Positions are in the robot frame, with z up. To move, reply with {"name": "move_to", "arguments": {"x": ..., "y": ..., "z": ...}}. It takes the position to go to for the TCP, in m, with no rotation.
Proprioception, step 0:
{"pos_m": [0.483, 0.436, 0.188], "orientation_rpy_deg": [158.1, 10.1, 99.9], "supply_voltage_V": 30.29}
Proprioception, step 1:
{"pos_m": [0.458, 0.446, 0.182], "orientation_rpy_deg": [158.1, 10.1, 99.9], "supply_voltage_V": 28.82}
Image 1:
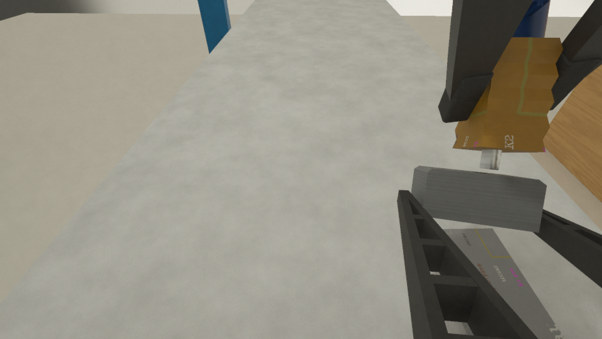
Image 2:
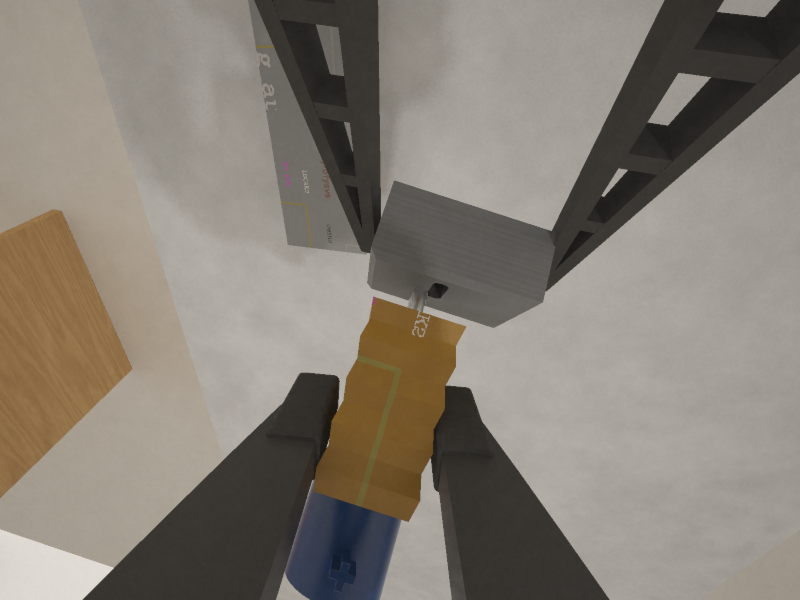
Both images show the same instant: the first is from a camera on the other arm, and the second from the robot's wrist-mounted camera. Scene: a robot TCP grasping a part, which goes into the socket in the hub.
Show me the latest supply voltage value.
28.82 V

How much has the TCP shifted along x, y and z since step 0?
[-0.025, 0.010, -0.006]
